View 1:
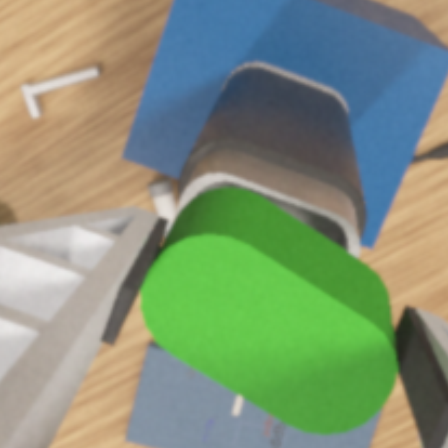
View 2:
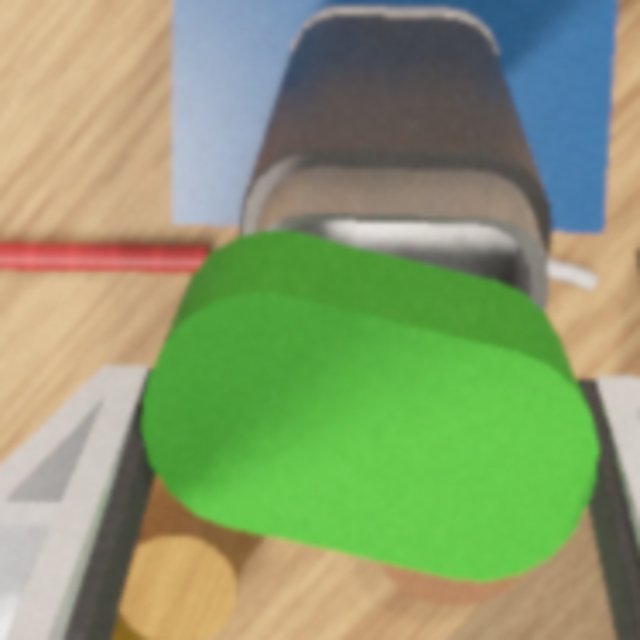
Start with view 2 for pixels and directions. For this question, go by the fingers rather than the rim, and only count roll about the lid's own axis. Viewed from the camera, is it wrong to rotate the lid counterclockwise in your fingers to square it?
No
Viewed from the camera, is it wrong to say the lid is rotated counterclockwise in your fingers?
Yes
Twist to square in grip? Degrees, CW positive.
-13°
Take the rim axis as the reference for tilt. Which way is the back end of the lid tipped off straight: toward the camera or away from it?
The back end is tipped toward the camera.
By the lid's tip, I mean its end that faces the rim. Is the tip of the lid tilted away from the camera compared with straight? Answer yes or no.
yes
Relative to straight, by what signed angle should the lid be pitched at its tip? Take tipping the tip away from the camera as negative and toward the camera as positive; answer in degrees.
+4°
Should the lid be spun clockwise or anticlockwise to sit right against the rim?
anticlockwise
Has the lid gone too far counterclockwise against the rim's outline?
No
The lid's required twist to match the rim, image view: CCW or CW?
CCW
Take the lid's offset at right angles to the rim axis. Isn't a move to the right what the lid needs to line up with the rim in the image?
Yes
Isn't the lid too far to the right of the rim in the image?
No
